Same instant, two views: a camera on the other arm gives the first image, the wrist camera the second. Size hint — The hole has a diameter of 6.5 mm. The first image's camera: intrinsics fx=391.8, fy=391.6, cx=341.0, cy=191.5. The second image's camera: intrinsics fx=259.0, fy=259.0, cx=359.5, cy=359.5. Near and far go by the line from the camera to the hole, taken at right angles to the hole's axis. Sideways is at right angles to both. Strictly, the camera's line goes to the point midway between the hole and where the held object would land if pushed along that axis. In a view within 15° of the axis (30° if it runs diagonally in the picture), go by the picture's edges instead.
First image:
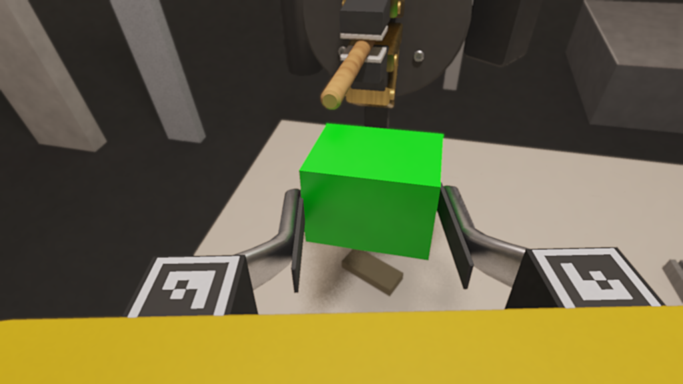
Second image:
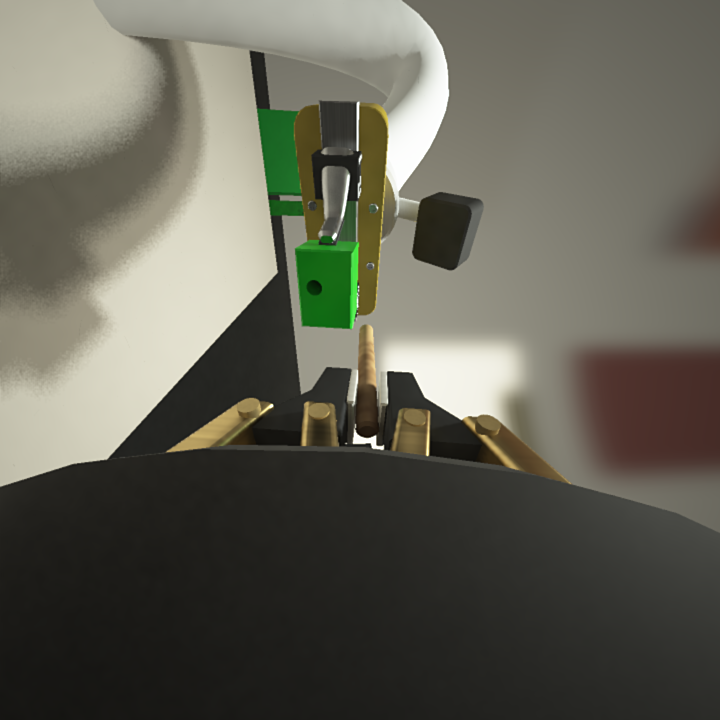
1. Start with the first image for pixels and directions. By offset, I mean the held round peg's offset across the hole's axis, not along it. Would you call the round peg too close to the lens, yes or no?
Yes

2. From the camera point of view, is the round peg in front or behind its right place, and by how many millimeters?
In front, 15.3 mm

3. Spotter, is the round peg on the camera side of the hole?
Yes

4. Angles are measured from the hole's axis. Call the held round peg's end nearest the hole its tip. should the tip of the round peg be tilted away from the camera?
no

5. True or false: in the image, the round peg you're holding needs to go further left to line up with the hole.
False
